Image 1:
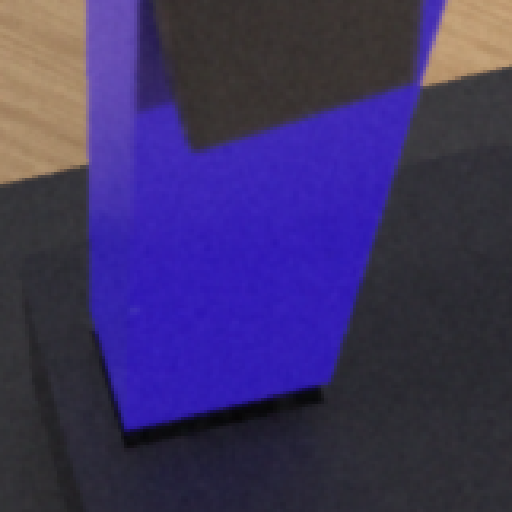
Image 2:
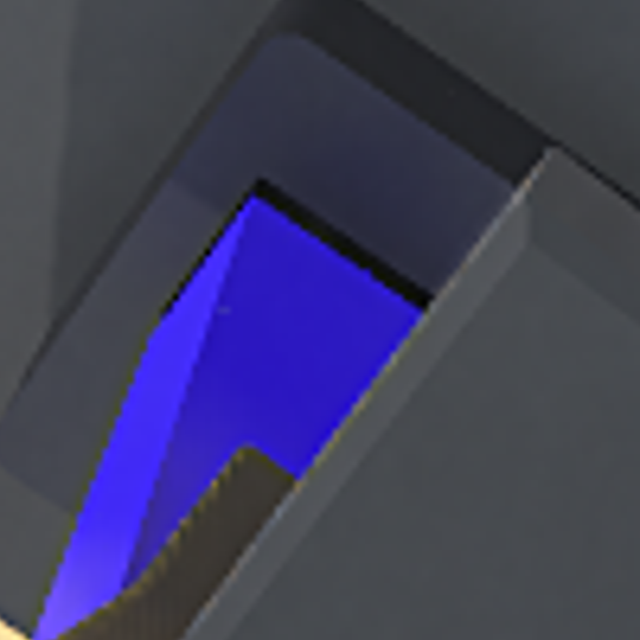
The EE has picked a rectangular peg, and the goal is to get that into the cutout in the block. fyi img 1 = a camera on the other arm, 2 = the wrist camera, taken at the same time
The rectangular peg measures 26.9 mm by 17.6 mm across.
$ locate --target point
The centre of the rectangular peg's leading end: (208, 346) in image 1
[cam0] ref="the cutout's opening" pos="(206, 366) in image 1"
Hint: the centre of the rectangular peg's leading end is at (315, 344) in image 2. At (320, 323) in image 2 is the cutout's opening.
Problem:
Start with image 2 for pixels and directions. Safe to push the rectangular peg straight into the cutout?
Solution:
Yes. It's lined up and straight, so guide it straight in.
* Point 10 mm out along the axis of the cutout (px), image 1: (211, 331)
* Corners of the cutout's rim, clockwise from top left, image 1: (90, 331), (285, 285), (325, 401), (124, 450)
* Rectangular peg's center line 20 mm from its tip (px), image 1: (219, 270)
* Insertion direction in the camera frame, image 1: [0.04, 0.36, 0.93]
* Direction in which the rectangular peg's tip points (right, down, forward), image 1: [0.04, 0.35, 0.94]
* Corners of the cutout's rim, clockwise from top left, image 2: (260, 175), (483, 331), (380, 465), (159, 316)
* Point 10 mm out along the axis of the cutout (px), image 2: (314, 357)
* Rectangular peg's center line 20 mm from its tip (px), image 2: (300, 419)
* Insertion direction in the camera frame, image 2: [-0.12, -0.33, 0.94]
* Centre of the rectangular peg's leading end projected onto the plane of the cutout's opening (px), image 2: (319, 323)
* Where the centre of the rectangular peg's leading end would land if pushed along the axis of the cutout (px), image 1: (206, 366)
